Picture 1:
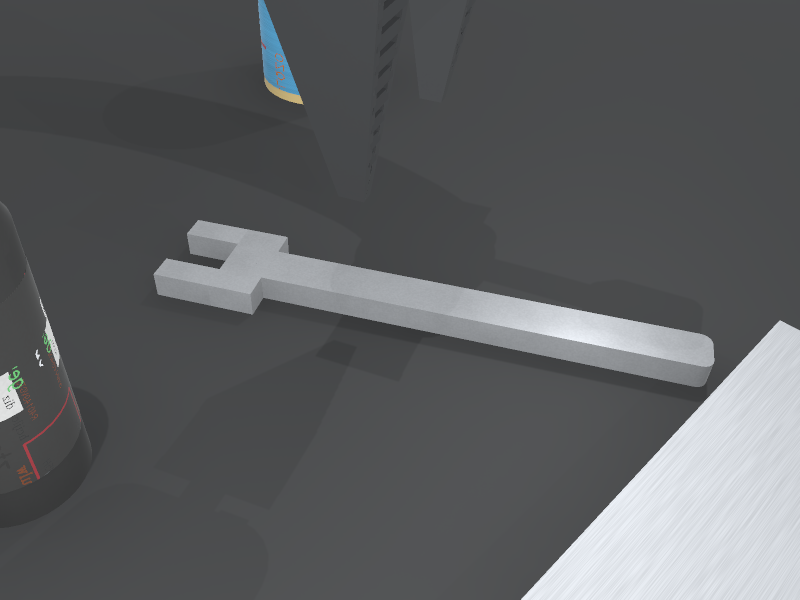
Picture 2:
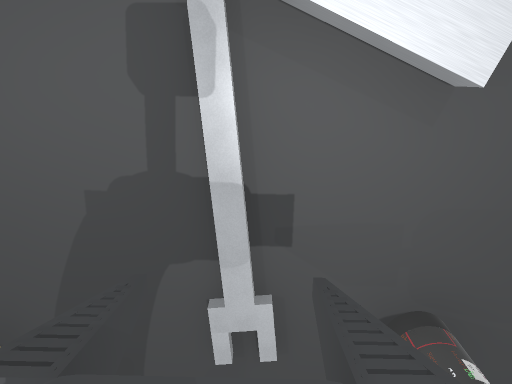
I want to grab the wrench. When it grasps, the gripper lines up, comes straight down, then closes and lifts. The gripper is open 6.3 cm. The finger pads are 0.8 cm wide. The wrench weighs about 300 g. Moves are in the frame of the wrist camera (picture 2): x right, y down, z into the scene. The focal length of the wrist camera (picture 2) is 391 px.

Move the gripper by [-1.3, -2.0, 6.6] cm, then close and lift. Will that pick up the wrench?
Yes

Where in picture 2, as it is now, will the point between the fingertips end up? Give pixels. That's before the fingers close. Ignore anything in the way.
[213, 220]

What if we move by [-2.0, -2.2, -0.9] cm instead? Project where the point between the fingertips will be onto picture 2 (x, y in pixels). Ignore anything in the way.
[172, 228]

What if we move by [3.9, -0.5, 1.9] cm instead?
[323, 263]

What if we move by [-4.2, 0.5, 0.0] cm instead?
[120, 297]

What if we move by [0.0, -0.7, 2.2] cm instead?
[233, 257]

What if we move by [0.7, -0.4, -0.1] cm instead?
[247, 275]

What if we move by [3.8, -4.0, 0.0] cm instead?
[329, 179]

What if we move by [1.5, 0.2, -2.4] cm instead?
[270, 310]

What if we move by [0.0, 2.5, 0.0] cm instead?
[229, 350]
